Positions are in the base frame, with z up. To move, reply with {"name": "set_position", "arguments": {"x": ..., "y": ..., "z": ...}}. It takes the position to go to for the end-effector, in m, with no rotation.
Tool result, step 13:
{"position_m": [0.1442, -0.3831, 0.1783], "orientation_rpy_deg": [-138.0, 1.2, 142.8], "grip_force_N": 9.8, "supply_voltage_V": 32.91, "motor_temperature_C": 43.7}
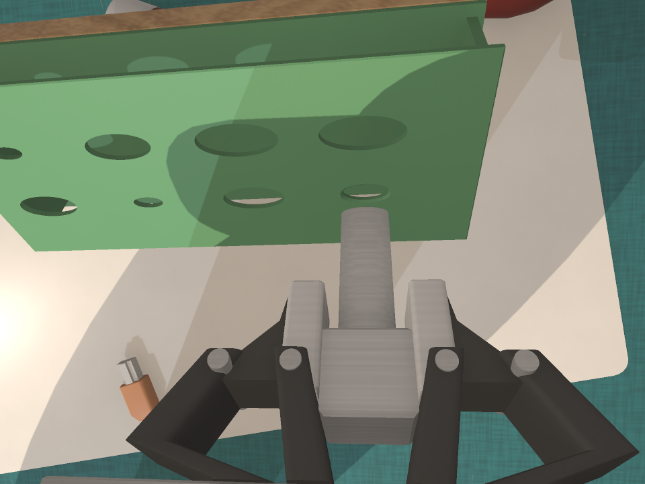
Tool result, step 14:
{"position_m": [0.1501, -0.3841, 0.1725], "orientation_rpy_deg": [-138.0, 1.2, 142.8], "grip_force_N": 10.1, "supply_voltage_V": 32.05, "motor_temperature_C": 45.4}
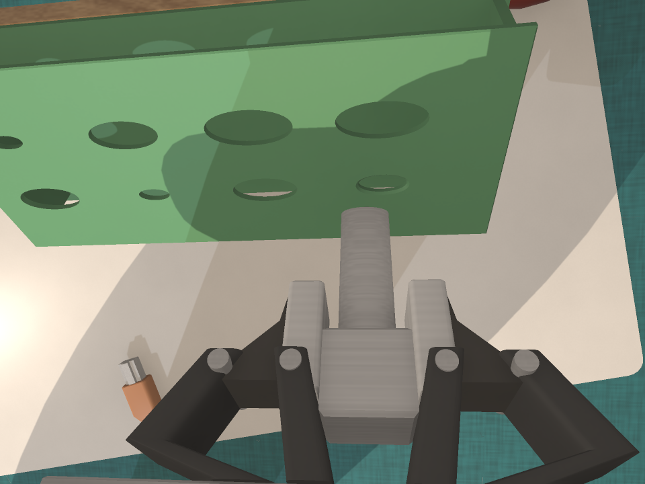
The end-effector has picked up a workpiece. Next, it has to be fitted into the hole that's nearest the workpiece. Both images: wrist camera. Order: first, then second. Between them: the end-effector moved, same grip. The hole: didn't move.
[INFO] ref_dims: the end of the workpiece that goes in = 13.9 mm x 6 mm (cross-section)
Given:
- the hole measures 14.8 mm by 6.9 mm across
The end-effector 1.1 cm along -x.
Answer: {"name": "set_position", "arguments": {"x": 0.1391, "y": -0.3841, "z": 0.1725}}

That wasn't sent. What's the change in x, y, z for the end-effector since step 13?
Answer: [0.0059, -0.0010, -0.0058]
